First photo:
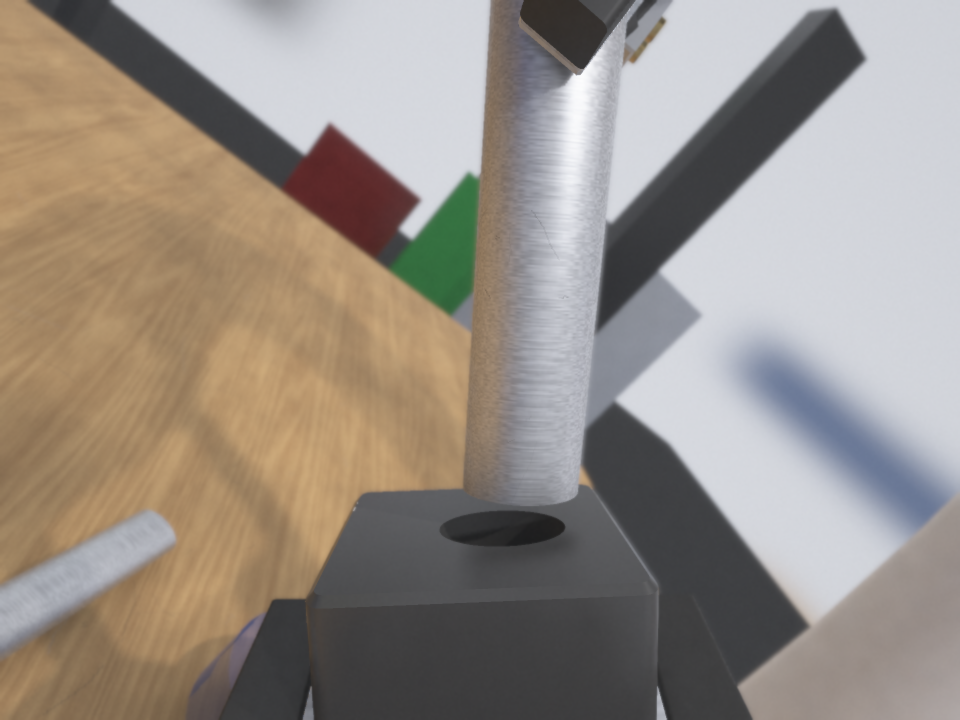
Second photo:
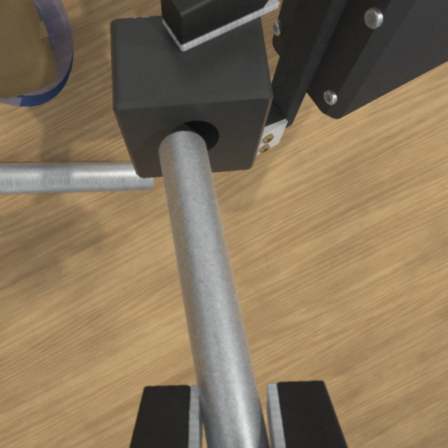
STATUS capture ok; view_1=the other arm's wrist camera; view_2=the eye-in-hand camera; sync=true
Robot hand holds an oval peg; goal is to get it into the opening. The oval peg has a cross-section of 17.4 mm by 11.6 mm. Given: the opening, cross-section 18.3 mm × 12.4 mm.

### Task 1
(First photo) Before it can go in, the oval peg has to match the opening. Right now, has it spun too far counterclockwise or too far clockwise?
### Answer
counterclockwise
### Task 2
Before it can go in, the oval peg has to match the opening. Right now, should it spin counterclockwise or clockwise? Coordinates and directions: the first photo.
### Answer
clockwise
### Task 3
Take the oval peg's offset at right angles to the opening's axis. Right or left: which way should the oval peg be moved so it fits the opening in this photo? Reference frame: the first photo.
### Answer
left
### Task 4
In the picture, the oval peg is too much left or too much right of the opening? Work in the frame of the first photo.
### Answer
Too much right
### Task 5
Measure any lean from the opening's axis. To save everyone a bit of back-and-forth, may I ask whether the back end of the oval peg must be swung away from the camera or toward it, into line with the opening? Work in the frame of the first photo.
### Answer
Away
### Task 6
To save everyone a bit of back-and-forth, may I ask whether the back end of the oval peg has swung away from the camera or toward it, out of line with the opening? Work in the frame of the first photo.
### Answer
Toward
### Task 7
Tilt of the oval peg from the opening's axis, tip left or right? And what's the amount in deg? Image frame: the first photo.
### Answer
left, 5°
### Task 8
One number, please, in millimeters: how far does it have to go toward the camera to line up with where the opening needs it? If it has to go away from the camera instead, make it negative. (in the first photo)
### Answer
+3.5 mm
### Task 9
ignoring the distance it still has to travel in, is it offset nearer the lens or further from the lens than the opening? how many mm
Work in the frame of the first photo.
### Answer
further from the lens, 3.5 mm
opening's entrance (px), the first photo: (502, 527)
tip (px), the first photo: (520, 488)
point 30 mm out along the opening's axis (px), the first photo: (497, 320)
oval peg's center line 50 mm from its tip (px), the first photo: (548, 133)
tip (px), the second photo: (182, 150)
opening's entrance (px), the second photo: (194, 138)
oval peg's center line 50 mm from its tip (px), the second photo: (223, 364)
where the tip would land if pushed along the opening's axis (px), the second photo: (181, 134)
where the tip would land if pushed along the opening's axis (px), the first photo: (520, 517)
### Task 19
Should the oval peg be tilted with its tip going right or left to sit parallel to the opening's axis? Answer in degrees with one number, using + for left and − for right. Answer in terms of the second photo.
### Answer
-5
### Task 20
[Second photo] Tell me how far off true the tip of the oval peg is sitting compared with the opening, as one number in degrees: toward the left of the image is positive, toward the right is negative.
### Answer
5°
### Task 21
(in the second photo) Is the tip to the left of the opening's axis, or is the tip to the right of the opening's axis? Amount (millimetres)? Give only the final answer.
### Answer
left, 3.2 mm
